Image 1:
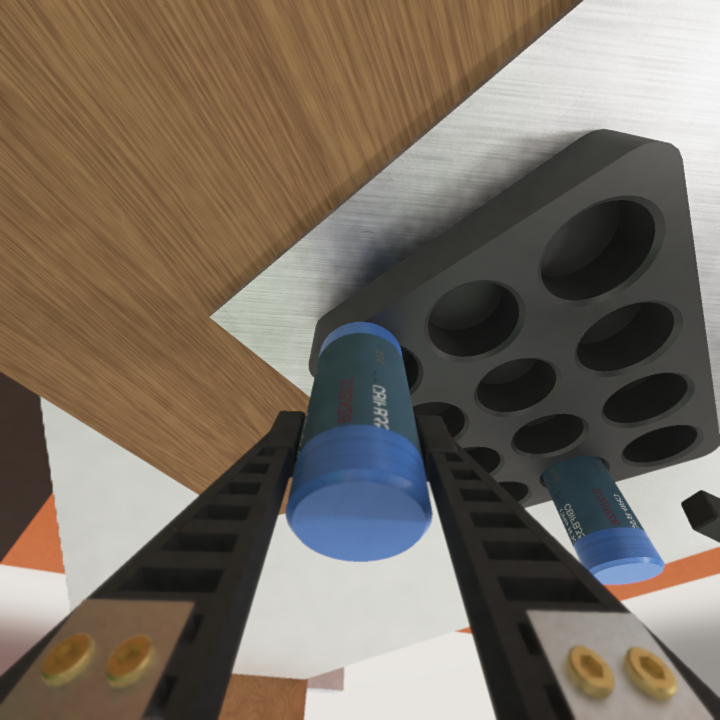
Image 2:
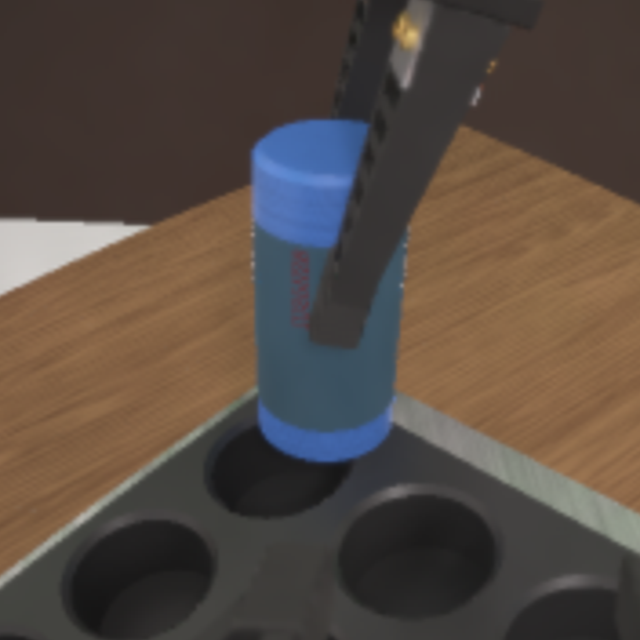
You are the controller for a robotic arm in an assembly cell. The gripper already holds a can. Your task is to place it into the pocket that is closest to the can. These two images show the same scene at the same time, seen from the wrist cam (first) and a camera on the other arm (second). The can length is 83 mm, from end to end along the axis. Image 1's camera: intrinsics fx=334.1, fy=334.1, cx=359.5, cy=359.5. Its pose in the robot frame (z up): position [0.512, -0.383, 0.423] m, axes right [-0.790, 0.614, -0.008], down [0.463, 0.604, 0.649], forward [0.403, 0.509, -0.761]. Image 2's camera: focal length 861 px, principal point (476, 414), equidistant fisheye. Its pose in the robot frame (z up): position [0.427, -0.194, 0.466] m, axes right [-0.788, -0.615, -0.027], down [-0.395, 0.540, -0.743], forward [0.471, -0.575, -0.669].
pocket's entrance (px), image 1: (379, 376)
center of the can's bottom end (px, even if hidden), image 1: (360, 357)
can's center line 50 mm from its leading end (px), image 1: (360, 433)
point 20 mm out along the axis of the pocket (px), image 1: (381, 406)
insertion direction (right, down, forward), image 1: [0.01, -0.65, 0.76]
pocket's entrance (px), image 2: (278, 460)
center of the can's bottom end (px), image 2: (325, 420)
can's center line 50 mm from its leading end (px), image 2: (329, 267)
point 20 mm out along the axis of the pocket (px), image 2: (264, 405)
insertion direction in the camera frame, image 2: [0.03, 0.74, 0.67]
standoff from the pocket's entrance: 2.8 mm
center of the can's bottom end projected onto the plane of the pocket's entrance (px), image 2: (326, 428)
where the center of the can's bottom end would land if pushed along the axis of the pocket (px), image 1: (360, 353)
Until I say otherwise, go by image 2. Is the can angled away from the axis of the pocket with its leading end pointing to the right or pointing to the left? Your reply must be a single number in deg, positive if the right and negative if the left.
-9
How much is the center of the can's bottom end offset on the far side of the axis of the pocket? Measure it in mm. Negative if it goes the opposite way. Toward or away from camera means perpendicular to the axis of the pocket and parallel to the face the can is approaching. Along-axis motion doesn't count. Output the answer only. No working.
8.6
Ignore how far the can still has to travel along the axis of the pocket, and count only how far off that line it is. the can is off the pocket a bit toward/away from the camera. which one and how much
away, 8.6 mm
